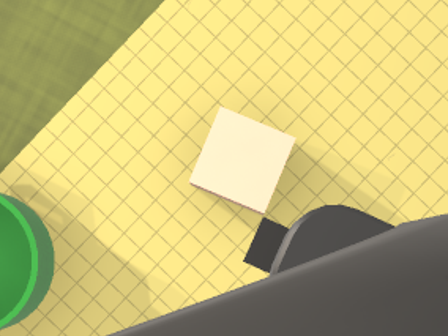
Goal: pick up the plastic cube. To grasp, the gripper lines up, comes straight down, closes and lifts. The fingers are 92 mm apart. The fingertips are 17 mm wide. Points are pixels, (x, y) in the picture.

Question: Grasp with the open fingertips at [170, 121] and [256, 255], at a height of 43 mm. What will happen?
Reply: It slips out as the fingers close.
